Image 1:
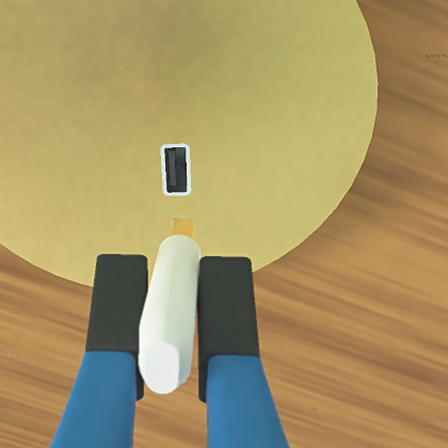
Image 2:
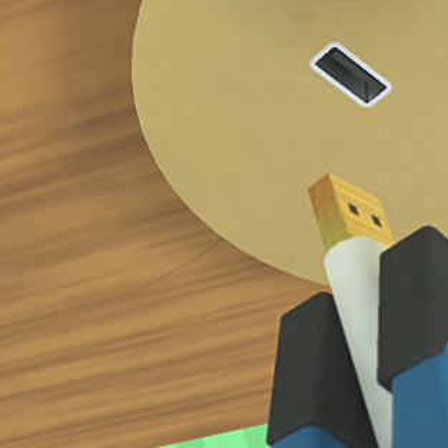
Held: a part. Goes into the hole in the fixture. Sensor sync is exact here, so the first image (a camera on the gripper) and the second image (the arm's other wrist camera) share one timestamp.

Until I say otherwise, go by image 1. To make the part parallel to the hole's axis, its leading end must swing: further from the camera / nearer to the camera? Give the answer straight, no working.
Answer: Nearer

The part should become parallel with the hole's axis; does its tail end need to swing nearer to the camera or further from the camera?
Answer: Further

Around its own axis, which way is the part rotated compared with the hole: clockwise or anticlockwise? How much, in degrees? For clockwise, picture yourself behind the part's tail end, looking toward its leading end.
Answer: Clockwise, 3°

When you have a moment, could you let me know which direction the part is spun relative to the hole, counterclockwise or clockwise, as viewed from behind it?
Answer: Clockwise

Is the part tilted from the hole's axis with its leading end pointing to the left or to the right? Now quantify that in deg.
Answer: Right, 4°

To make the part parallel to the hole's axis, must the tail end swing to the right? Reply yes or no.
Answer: Yes

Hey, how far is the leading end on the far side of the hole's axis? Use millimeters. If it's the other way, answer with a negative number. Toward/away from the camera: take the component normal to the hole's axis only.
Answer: +1.0

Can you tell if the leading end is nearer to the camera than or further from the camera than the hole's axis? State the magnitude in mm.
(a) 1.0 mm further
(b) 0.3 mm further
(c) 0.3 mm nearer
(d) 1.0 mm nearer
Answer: a
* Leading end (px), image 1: (183, 245)
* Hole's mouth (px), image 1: (176, 170)
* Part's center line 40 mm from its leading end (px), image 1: (167, 336)
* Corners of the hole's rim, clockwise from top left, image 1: (164, 147), (185, 146), (187, 192), (166, 192)
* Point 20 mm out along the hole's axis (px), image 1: (175, 219)
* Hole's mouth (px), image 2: (351, 75)
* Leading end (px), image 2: (343, 193)
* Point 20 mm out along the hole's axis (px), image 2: (354, 154)
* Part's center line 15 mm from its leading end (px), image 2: (370, 276)
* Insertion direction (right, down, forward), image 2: [0.00, -0.70, 0.72]
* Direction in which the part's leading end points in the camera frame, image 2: [-0.23, -0.77, 0.59]
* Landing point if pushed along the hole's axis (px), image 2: (339, 77)
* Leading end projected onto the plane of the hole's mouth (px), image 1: (183, 174)

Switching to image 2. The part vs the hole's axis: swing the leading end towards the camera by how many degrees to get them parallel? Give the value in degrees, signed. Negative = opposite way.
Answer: -9

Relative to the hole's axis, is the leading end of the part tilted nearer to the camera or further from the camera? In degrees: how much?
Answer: Nearer, 9°
